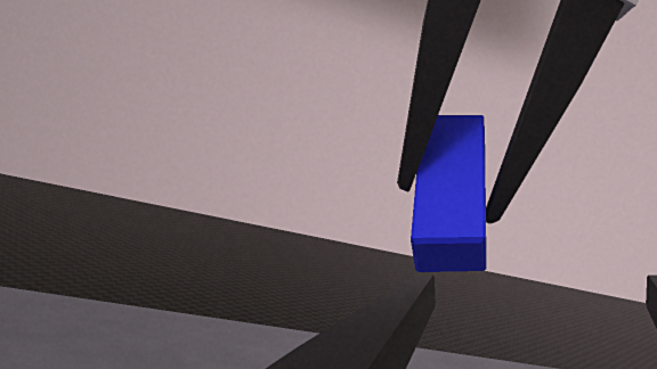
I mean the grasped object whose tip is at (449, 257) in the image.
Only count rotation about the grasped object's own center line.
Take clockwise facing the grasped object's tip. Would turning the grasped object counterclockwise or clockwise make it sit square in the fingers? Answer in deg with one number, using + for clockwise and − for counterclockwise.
23.1
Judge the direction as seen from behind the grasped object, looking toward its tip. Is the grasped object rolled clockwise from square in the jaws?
Yes
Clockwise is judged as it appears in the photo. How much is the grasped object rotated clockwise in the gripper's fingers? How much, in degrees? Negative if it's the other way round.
-23.1
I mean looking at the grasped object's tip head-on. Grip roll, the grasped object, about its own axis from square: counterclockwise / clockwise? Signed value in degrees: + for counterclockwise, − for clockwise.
23.1
